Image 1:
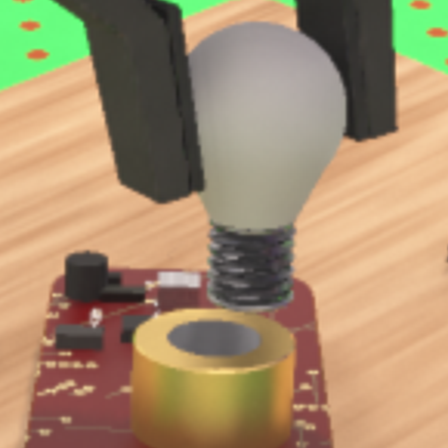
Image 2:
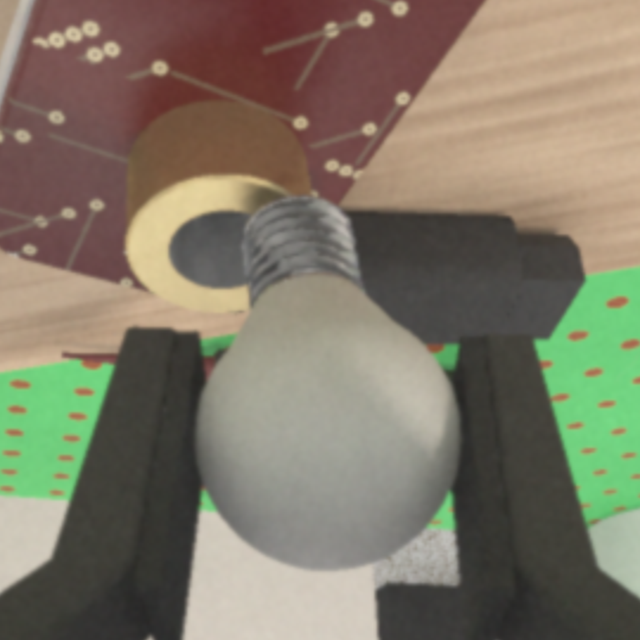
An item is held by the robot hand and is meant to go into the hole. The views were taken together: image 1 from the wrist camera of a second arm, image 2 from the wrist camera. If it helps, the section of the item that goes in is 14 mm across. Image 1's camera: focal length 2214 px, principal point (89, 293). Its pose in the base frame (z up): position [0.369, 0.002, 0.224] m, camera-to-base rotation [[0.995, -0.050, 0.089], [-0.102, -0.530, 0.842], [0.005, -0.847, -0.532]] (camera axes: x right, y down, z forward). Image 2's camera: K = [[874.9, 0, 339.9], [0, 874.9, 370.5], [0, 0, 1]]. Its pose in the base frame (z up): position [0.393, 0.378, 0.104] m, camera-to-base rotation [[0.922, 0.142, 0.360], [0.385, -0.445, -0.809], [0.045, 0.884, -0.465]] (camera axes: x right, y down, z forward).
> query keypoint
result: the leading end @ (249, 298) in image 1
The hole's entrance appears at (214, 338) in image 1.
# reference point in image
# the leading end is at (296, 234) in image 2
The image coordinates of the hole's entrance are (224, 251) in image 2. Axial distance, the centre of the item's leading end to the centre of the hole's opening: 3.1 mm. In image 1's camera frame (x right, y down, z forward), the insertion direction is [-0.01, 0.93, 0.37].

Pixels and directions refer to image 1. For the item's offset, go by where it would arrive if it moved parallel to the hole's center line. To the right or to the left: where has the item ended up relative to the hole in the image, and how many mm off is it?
To the right, 5.3 mm

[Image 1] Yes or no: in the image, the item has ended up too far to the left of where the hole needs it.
No

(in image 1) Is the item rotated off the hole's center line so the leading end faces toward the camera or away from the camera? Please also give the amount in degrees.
Toward, 1°

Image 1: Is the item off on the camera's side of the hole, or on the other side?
the other side

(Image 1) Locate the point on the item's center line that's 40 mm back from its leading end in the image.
(258, 52)

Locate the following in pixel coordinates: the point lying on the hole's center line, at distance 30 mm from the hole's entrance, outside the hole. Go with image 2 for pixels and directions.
(240, 444)

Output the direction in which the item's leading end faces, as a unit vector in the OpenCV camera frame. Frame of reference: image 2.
[-0.14, -0.78, 0.60]

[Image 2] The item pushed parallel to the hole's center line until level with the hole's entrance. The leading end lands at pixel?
(293, 216)

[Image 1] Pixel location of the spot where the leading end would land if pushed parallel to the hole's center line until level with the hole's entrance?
(248, 316)
